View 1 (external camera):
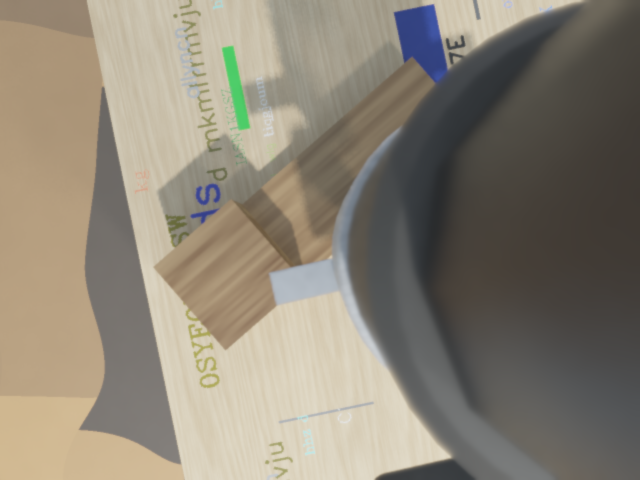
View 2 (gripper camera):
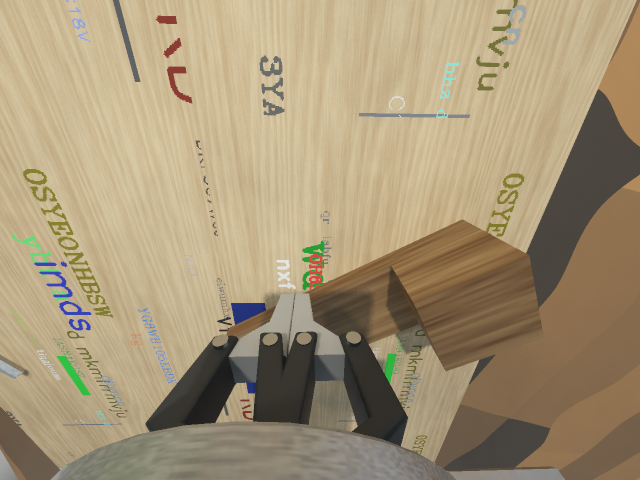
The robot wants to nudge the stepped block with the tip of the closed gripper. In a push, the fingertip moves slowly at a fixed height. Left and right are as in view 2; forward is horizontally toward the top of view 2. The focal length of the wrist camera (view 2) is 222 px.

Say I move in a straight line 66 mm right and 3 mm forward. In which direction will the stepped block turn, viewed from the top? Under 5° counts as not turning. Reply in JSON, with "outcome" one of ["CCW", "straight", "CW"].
{"outcome": "CW"}
